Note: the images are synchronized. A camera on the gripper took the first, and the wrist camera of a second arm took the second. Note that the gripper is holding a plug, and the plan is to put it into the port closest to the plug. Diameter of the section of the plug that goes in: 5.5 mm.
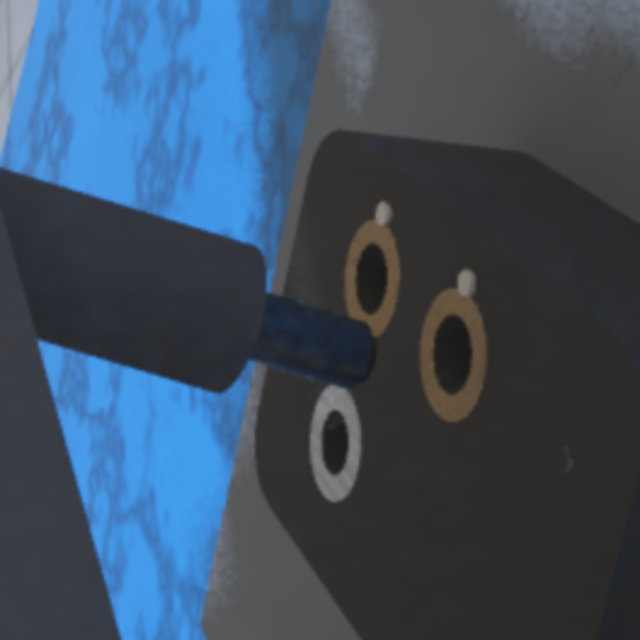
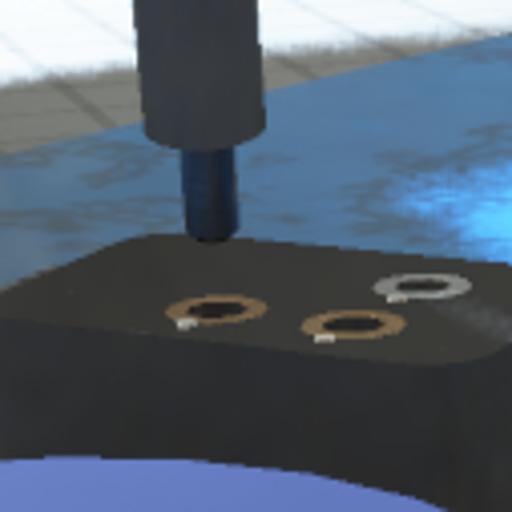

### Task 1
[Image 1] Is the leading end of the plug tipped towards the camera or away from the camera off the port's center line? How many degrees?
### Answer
1° towards
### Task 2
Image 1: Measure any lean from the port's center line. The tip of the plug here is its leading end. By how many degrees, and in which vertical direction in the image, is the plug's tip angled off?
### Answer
10° down
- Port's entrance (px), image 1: [452, 354]
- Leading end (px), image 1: [365, 358]
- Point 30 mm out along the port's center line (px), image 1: [84, 314]
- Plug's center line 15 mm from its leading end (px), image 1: [185, 303]
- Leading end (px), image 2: [213, 235]
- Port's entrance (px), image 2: [216, 310]
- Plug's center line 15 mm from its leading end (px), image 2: [201, 86]
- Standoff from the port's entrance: 7.2 mm
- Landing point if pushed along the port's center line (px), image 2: [218, 307]
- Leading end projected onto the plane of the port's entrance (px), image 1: [451, 367]
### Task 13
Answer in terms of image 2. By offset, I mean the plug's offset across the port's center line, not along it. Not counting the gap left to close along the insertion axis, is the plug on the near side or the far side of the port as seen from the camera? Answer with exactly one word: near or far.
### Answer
far
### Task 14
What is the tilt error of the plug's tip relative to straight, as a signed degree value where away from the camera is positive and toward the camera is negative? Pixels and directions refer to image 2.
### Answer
+10°
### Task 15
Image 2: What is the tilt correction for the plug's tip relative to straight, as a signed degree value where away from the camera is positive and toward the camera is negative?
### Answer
-10°
